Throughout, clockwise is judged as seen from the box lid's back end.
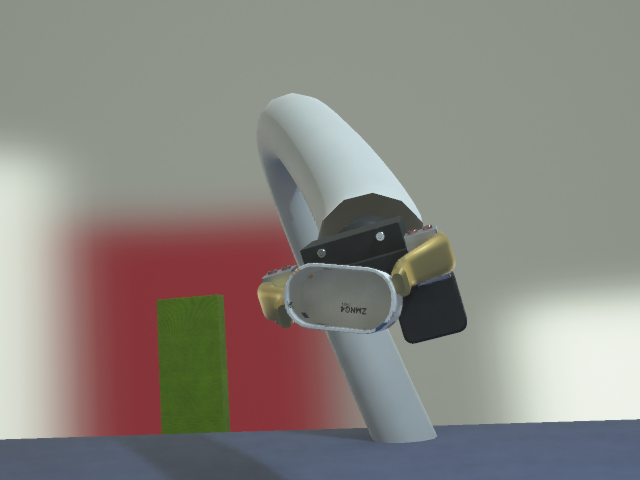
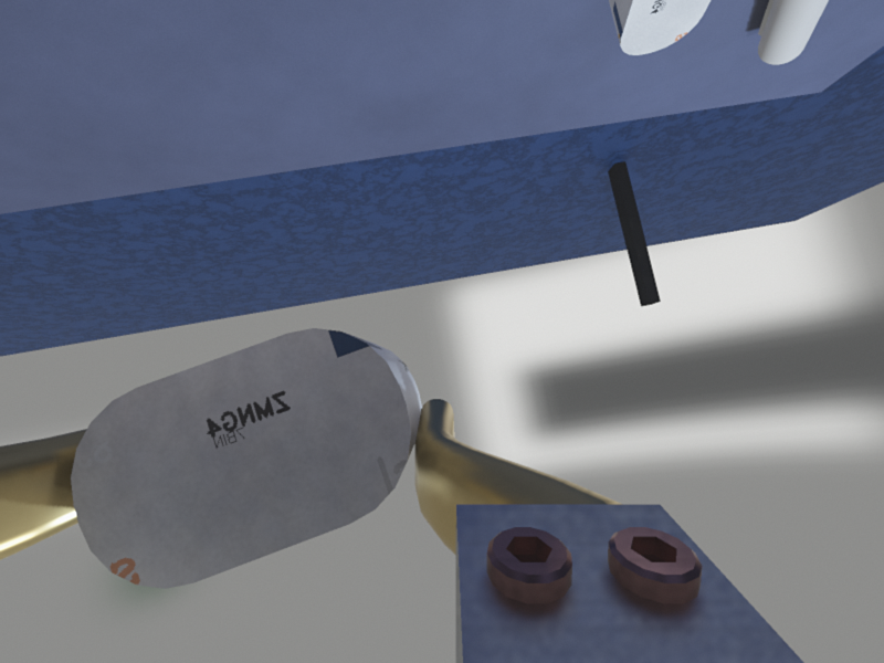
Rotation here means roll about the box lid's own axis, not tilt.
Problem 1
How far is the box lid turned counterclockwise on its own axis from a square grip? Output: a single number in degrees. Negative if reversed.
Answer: 20

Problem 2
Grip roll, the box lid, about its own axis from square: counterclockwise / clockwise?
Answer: Counterclockwise
